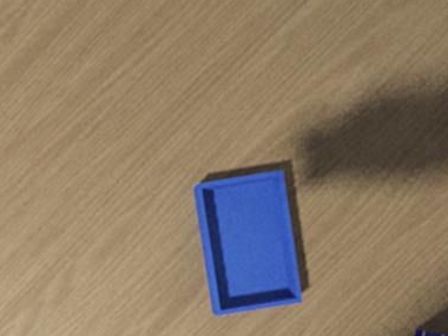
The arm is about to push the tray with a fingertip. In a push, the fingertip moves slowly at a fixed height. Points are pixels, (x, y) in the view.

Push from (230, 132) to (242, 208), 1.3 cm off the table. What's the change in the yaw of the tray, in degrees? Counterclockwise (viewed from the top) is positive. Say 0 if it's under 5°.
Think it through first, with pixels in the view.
In the view, it goes mostly down.
The center of mass is at (245, 244).
The push's line passes through the center of mass.
Pushing down, through the center of mass, slides it with almost no turn.
Answer: 0
